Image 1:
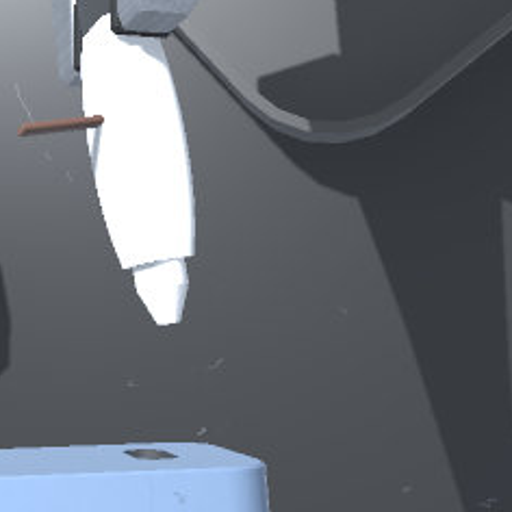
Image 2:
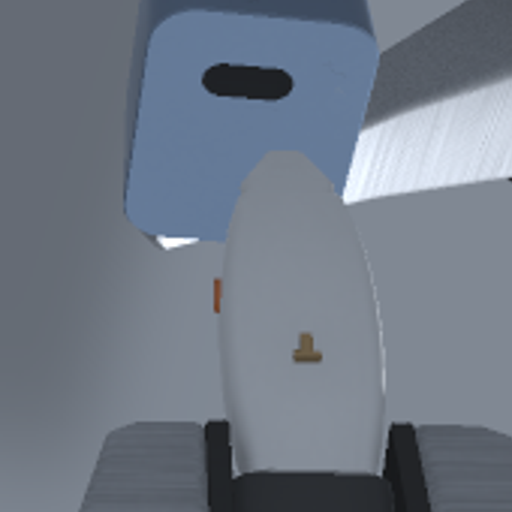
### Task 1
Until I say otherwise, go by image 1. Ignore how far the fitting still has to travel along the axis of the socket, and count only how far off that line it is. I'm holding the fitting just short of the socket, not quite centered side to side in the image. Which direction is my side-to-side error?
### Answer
Rightward.

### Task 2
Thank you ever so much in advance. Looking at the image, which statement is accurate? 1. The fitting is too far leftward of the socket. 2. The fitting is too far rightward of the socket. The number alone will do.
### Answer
2

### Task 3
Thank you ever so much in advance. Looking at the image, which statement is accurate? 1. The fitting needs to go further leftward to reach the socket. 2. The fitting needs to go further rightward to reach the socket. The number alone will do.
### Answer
1

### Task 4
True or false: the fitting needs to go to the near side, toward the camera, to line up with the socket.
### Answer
False

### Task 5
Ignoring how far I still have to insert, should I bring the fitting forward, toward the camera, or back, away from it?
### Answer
I should bring it back.

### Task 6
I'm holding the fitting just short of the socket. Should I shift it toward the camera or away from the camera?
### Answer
I should shift it away from the camera.

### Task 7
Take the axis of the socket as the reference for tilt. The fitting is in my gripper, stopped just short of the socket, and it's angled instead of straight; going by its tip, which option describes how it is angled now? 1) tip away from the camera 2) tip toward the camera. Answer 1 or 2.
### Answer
1

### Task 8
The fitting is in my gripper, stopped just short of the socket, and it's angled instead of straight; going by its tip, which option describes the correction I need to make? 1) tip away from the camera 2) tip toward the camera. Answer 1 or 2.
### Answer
2

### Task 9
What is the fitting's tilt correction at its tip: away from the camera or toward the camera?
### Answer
The tip needs 1.7° toward the camera.

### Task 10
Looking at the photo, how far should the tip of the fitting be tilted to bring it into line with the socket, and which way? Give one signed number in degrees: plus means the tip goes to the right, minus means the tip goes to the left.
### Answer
-6.2°
